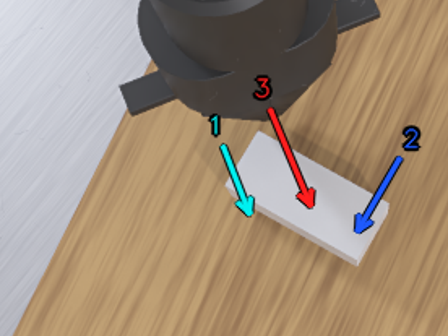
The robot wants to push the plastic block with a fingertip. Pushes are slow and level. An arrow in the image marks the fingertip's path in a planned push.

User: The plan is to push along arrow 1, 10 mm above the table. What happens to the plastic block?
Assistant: It slides, and turns counterclockwise by about 25° (seen from above).
